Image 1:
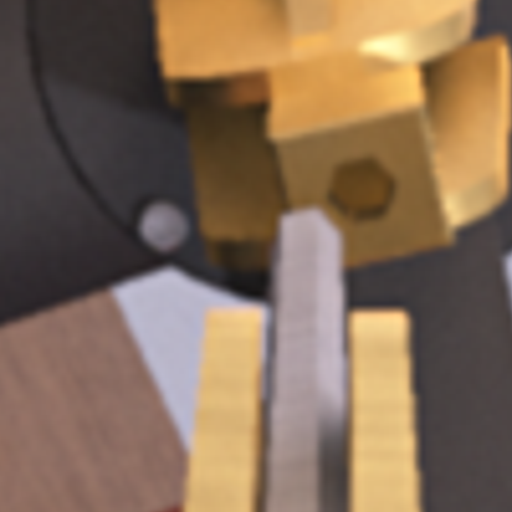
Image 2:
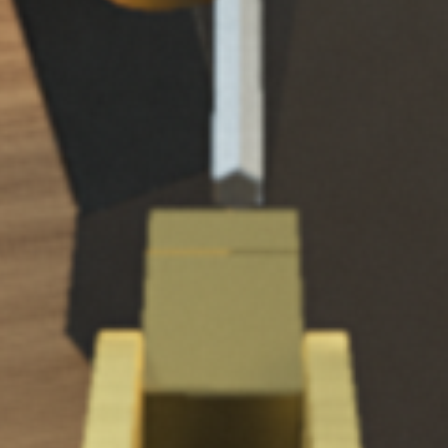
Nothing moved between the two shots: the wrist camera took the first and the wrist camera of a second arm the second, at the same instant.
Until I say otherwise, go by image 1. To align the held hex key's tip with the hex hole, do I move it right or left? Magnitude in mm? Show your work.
Leading end at x=306, y=240, hex hole at x=361, y=190
Gap along the axis ≈ 19.7 mm
Pushed straight in, it lands at x=307, y=185
Its miss has a component of 53.9 px left
Scale that way ≈ 14.48 px/mm
Offset = 53.9 / 14.48 = 3.7 mm
So: right, 3.7 mm
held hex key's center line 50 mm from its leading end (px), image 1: x=303, y=434
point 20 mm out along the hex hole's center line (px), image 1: x=365, y=246
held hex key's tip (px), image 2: x=238, y=192
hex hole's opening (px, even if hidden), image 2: x=223, y=275
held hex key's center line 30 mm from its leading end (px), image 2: x=237, y=36
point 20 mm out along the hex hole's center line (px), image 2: x=224, y=150
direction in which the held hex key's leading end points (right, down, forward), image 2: [-0.03, 0.55, -0.84]
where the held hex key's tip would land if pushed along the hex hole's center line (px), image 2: x=238, y=318
